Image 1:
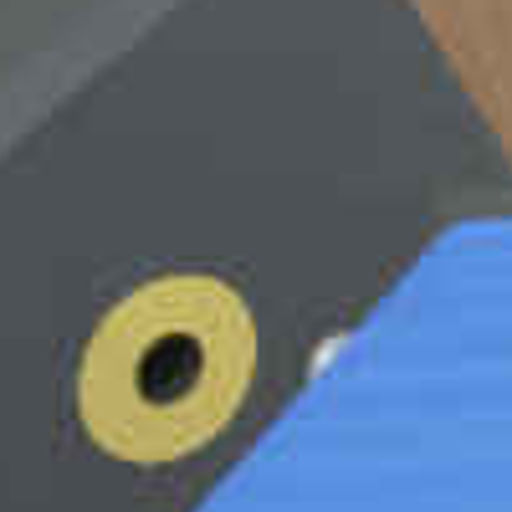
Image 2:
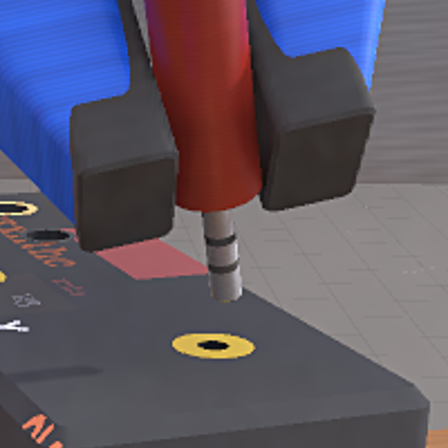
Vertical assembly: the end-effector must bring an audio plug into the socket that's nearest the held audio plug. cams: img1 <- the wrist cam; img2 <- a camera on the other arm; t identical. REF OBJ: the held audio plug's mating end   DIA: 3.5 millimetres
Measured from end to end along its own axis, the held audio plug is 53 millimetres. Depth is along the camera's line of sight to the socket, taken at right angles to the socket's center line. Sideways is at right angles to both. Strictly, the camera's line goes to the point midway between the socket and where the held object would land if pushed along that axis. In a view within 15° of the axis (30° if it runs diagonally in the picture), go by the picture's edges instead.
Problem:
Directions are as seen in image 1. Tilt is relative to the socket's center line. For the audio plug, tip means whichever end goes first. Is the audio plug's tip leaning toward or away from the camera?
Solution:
It's leaning toward the camera.

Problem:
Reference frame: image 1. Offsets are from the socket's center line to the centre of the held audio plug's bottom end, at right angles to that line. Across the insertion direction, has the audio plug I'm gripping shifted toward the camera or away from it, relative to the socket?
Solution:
It has shifted away from the camera.

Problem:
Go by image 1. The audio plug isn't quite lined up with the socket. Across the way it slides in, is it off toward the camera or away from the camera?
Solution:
away

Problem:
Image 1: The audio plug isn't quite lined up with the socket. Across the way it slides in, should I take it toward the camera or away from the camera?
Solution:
toward

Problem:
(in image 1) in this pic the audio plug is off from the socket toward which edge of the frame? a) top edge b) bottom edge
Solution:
a

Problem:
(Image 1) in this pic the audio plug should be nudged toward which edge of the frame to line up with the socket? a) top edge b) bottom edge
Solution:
b
